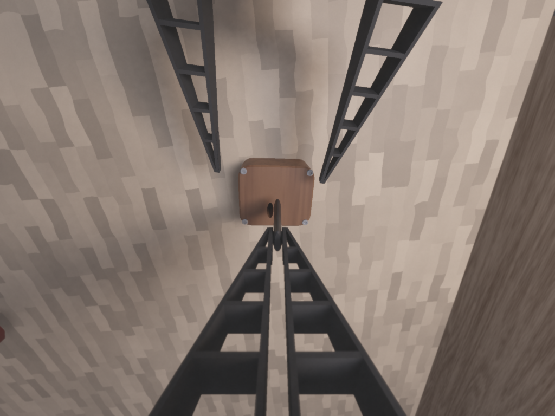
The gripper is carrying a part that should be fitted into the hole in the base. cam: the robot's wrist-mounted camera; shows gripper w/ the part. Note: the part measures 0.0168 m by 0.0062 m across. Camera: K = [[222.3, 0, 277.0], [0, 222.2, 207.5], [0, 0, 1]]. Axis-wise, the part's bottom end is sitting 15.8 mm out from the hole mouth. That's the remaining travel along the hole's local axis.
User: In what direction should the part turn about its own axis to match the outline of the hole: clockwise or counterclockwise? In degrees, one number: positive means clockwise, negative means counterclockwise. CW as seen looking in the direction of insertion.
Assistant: 2
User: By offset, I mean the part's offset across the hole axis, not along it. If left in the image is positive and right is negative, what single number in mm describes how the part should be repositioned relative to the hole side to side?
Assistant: +7 mm
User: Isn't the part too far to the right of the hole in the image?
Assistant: Yes
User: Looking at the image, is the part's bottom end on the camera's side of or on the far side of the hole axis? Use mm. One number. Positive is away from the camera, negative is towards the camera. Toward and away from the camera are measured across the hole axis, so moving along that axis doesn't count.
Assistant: -10
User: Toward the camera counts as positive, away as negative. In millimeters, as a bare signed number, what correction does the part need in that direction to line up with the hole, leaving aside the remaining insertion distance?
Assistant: -10
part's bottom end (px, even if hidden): (277, 206)
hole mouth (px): (270, 210)
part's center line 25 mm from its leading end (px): (277, 219)
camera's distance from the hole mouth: 22.2 cm
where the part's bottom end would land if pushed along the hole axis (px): (276, 200)
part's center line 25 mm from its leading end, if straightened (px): (279, 219)
